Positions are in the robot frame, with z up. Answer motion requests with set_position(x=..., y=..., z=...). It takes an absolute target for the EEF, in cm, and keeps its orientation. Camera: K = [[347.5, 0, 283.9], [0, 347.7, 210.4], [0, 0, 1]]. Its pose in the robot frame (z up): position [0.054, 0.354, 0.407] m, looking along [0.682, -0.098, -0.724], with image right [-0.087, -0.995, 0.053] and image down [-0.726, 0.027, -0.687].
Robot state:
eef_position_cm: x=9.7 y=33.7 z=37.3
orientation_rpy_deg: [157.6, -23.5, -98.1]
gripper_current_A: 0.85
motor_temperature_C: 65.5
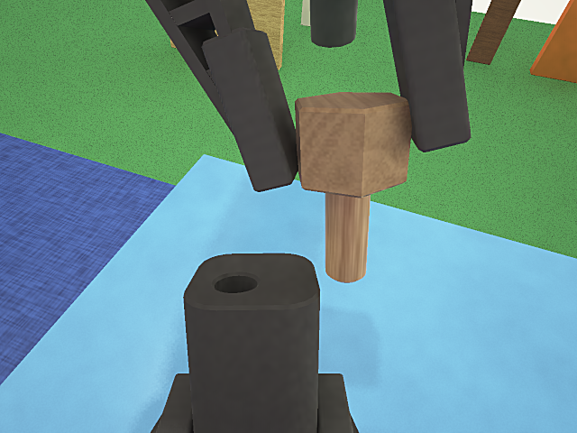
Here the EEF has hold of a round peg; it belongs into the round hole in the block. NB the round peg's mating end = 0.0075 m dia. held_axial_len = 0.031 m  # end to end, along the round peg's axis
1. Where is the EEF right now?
x=9.7 y=33.7 z=37.3
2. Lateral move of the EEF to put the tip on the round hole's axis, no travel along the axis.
set_position(x=9.7, y=35.7, z=37.3)
